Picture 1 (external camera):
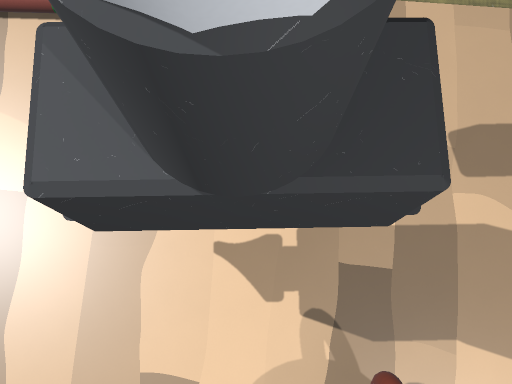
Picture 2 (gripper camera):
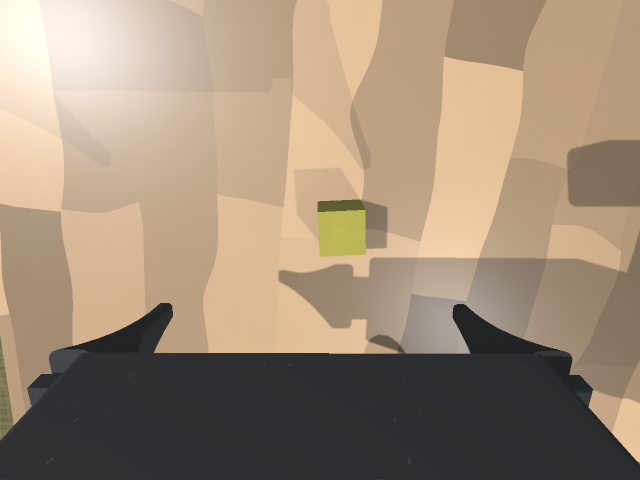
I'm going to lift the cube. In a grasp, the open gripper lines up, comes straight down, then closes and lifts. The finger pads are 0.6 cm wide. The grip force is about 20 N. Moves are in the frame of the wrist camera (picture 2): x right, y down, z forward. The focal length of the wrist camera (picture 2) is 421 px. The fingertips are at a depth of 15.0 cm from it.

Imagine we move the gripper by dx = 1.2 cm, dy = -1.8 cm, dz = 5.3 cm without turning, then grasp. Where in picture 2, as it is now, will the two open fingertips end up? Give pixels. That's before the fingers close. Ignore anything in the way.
[236, 255] and [443, 256]

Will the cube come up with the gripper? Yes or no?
No
